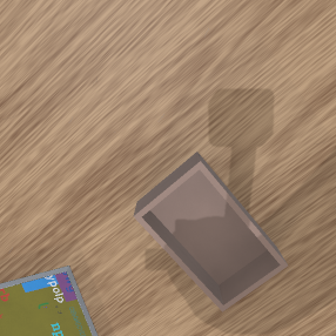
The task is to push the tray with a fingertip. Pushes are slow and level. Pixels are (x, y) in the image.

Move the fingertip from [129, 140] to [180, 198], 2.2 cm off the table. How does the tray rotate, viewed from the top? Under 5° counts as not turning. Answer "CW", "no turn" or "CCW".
no turn
